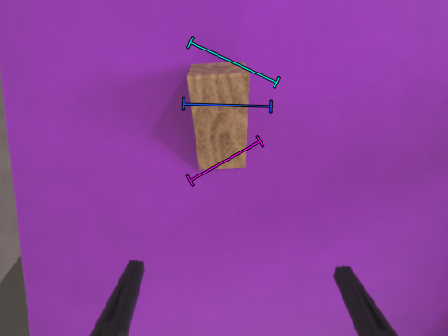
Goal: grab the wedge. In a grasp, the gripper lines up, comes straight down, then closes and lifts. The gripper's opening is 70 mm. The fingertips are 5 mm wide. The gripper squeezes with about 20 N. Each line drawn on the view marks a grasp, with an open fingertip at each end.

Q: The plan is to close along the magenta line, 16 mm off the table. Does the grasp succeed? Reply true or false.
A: false
